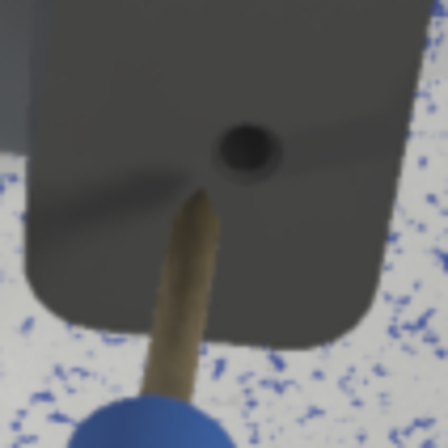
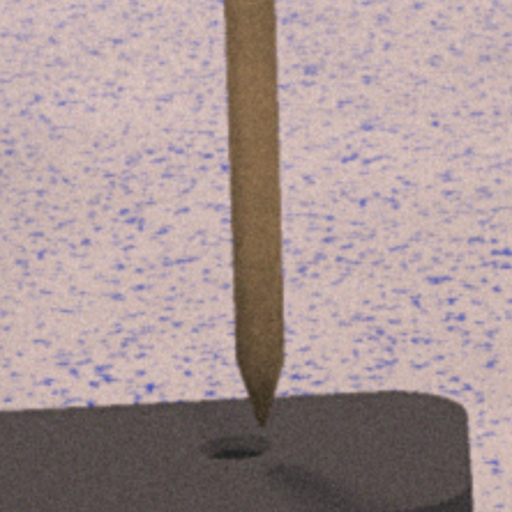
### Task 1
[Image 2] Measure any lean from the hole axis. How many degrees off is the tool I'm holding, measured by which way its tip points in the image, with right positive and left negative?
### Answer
-1.7°
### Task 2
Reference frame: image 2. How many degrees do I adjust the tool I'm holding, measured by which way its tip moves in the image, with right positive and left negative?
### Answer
1.7°
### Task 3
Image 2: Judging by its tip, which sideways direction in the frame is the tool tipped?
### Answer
Left
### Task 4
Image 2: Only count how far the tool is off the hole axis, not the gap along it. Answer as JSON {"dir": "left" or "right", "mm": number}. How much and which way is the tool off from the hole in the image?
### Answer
{"dir": "right", "mm": 2.2}
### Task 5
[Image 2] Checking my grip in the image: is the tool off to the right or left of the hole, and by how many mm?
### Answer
Right, 2.2 mm
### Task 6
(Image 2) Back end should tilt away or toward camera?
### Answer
away
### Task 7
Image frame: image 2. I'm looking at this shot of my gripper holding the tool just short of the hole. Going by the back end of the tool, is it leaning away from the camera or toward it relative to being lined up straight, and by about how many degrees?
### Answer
Toward the camera, 6.8°
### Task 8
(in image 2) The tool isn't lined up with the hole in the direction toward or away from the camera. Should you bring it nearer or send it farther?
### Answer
Farther
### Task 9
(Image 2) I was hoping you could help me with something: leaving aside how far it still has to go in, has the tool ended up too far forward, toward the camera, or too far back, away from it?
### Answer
forward
